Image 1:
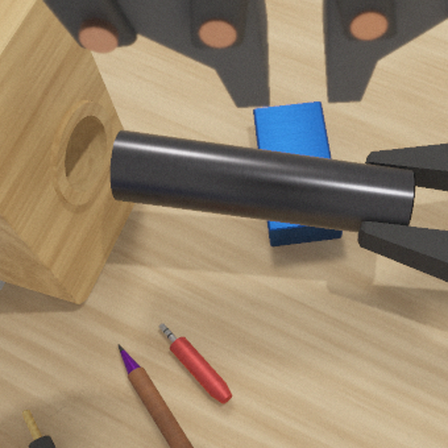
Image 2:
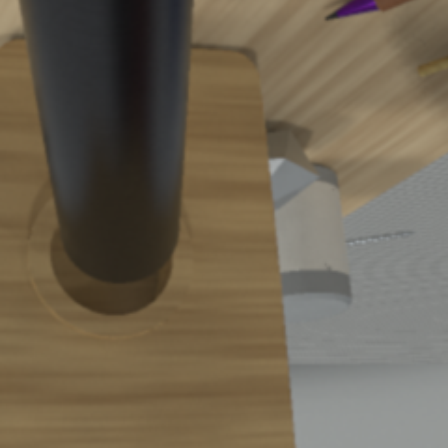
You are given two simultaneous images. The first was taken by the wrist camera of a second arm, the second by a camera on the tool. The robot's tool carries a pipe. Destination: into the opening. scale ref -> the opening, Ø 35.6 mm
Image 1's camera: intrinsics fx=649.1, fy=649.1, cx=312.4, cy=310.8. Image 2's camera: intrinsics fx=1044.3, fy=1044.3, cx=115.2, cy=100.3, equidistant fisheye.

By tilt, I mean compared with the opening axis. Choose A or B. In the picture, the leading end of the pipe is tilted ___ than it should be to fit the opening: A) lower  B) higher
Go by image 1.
A
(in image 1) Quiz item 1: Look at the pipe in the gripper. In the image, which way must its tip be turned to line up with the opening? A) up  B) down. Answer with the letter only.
A
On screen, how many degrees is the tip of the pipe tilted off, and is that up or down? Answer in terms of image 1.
8°, down
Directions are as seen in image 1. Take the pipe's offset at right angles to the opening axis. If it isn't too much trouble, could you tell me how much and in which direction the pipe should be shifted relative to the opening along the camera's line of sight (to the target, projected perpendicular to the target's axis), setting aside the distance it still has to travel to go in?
2.9 mm toward the camera
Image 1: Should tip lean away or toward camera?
away
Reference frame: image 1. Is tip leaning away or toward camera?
toward
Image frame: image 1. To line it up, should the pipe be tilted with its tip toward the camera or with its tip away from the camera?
Tilt it 12° with its tip away from the camera.
